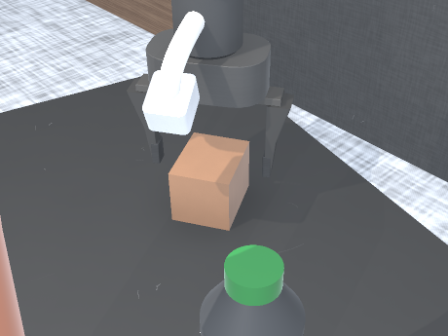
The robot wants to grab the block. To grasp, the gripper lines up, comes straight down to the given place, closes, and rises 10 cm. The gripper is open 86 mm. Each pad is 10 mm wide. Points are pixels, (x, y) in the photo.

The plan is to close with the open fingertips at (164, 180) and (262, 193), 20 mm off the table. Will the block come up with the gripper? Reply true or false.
true
